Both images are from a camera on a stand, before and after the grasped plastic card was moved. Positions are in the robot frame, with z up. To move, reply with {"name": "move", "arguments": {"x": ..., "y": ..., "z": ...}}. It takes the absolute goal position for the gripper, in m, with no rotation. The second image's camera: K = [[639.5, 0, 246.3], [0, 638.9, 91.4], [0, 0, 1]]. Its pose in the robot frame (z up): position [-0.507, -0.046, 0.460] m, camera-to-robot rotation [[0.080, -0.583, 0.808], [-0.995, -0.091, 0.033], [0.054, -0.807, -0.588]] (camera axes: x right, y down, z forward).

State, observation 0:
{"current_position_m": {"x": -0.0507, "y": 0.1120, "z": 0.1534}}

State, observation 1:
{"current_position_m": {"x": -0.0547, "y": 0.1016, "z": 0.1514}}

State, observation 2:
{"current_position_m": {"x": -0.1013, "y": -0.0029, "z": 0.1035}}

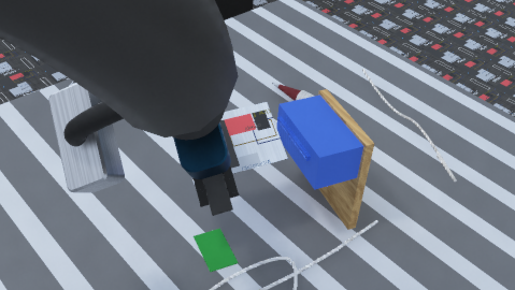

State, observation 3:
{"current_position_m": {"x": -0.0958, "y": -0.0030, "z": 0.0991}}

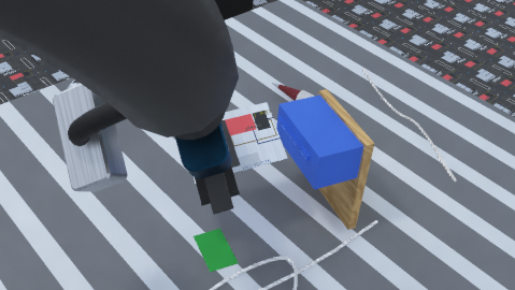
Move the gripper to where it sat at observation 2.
{"name": "move", "arguments": {"x": -0.1013, "y": -0.0029, "z": 0.1035}}
